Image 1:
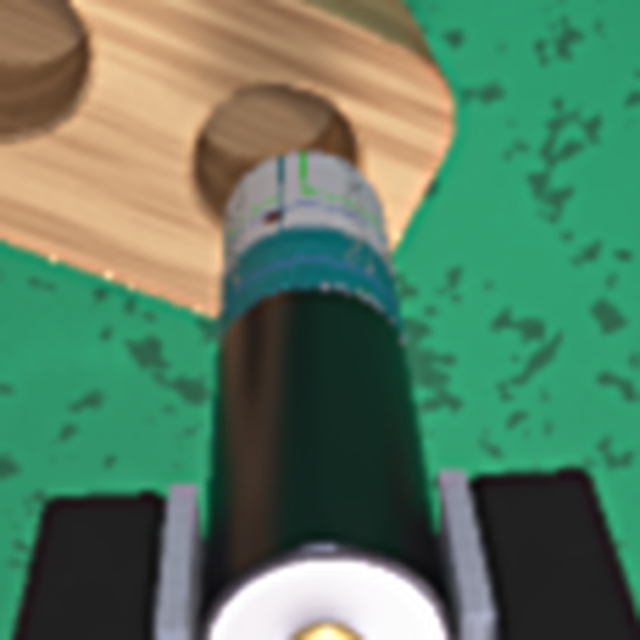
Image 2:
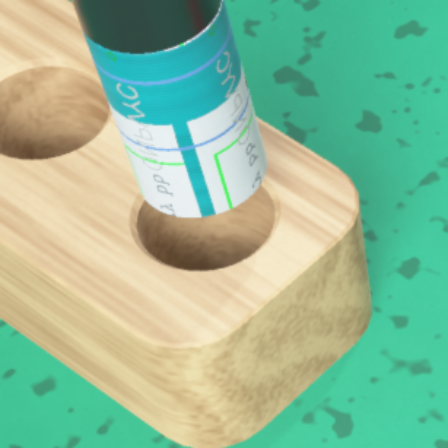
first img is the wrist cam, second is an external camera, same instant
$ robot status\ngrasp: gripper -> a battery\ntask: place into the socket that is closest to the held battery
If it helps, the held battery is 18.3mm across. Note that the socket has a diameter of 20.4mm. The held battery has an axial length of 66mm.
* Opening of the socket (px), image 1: (276, 165)
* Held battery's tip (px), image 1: (305, 224)
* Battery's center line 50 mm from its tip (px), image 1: (319, 514)
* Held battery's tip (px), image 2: (203, 172)
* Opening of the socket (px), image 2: (205, 214)
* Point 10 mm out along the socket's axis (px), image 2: (194, 165)
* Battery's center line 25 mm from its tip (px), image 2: (159, 32)
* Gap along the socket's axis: 11.5 mm
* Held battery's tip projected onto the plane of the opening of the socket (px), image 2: (215, 227)
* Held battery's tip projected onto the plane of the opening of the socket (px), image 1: (296, 180)

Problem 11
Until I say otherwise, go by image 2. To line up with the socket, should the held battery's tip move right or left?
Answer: Left

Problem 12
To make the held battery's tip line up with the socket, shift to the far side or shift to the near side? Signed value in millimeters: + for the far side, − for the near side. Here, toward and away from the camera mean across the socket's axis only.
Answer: +3.0

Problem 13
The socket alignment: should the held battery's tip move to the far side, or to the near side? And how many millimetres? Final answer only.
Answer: Far side, 3.0 mm

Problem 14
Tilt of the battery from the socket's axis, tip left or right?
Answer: Right

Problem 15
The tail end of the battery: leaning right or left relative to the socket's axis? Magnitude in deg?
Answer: Left, 4 degrees

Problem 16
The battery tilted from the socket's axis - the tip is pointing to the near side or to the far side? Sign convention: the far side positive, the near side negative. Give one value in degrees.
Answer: -2

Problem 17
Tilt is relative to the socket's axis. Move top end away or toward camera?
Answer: toward
